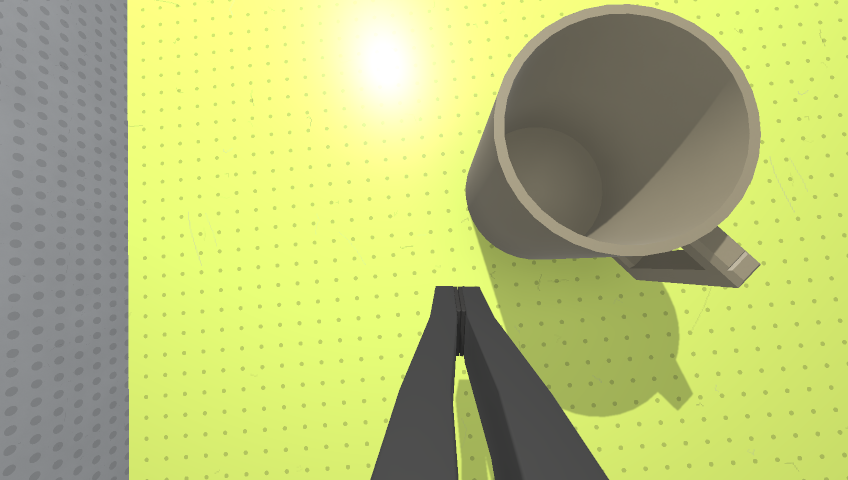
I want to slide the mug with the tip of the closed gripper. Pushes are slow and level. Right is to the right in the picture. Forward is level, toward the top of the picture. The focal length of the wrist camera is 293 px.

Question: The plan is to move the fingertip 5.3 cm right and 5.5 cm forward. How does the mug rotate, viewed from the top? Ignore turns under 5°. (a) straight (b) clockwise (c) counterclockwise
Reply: a

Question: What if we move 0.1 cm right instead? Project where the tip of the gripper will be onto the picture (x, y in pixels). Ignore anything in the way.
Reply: (459, 307)

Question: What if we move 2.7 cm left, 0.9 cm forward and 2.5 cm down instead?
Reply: (399, 281)

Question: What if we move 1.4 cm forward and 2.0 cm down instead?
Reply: (452, 272)

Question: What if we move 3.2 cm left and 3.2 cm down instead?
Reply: (392, 298)

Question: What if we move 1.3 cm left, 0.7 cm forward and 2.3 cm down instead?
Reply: (428, 286)
